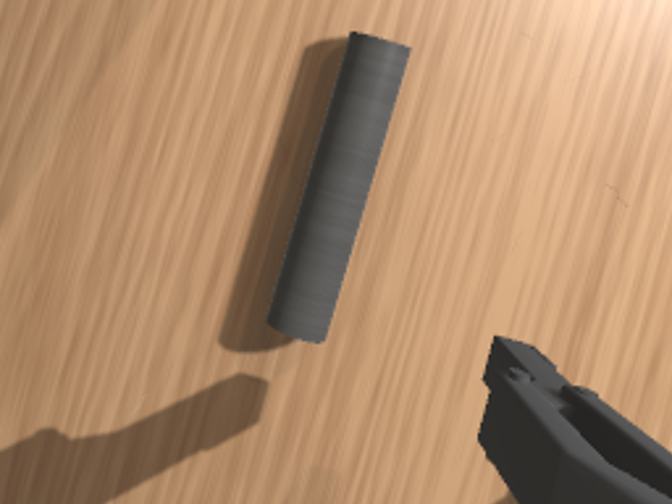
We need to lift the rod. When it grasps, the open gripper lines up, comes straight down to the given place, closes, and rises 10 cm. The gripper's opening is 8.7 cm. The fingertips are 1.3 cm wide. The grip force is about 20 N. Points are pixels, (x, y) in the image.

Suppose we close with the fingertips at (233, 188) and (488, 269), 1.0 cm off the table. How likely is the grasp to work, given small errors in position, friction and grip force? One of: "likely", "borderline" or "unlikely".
borderline
